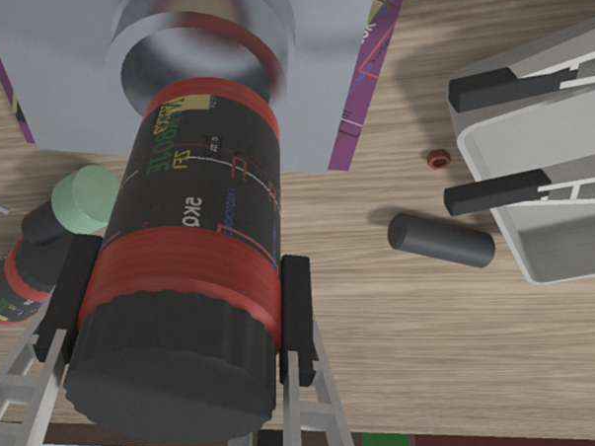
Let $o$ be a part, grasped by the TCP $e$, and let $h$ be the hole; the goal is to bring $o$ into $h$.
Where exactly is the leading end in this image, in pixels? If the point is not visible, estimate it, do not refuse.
[211, 132]
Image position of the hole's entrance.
[195, 90]
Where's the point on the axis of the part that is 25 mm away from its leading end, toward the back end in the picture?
[203, 186]
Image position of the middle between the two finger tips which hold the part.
[192, 253]
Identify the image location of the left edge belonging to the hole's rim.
[120, 75]
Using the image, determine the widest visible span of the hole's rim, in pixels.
152
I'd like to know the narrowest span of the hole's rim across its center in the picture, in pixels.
110
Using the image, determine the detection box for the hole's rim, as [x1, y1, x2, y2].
[120, 27, 270, 140]
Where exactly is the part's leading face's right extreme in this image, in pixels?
[272, 144]
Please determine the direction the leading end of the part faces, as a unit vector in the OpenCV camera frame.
[0.05, -0.67, 0.74]
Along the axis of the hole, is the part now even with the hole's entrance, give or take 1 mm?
no
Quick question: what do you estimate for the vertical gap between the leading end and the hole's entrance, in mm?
12.2
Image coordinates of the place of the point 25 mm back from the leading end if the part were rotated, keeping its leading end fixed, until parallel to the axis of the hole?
[201, 196]
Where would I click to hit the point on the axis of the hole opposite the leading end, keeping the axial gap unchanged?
[190, 117]
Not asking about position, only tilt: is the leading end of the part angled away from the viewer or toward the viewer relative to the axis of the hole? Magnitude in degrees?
10.0° away
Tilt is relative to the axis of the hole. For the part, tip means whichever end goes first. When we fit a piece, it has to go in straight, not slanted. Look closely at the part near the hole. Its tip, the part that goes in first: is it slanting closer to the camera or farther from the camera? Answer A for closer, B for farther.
B
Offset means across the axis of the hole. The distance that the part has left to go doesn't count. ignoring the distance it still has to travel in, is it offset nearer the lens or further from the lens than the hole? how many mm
further from the lens, 5.4 mm
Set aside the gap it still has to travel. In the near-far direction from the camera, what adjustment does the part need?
Move it nearer the camera.
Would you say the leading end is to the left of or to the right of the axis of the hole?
right
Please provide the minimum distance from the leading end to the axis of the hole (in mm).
9.2
